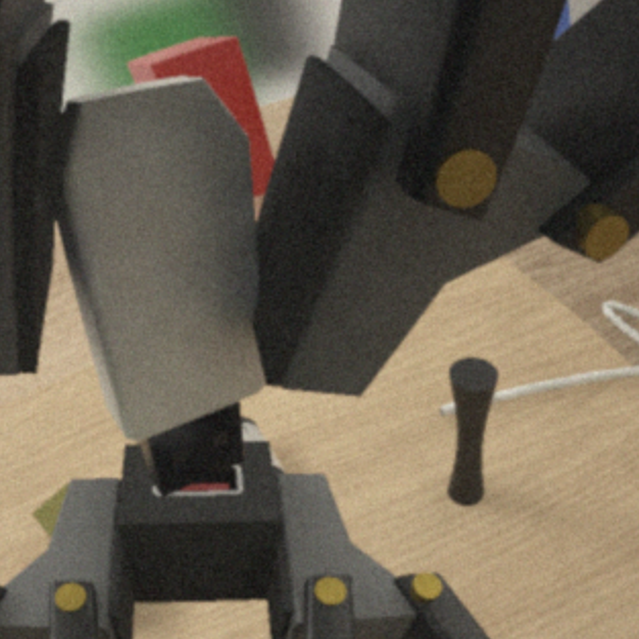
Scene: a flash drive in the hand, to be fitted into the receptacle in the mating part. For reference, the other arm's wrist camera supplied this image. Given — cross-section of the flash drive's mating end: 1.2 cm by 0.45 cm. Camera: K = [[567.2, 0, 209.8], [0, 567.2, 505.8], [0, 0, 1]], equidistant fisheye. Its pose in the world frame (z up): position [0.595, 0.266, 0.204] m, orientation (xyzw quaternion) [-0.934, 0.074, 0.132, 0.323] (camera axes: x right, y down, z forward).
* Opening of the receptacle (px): [197, 479]
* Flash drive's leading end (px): [197, 469]
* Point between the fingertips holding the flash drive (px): [150, 318]
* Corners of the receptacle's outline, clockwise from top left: [158, 469], [236, 467], [238, 491], [157, 492]
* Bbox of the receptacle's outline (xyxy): [157, 467, 238, 492]
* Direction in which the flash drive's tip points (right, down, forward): [0.10, 0.66, 0.75]
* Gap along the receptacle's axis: 11.4 mm
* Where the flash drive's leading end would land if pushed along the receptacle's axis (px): [198, 522]

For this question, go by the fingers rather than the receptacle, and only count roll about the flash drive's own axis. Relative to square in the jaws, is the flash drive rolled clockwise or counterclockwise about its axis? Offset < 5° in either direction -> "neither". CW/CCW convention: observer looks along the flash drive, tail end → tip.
Counterclockwise

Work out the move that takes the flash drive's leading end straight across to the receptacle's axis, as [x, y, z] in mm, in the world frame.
[0.2, 8.2, -0.1]

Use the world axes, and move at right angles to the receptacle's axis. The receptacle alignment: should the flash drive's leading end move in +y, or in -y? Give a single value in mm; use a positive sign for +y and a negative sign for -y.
8.2

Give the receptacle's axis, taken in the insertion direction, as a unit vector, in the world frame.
[-0.30, 0.00, -0.95]

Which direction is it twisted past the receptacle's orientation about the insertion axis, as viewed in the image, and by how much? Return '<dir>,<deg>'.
counterclockwise,25

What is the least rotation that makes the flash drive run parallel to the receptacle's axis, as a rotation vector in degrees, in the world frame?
[3, 6, -1]

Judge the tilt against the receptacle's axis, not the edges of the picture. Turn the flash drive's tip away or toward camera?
away

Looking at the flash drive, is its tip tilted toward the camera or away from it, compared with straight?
toward

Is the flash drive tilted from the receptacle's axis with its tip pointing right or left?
Right

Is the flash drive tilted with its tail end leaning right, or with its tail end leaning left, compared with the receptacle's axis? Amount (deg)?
Left, 6°

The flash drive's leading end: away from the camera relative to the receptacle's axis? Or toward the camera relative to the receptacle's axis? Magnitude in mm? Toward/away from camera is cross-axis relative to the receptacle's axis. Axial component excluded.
Toward, 8.2 mm
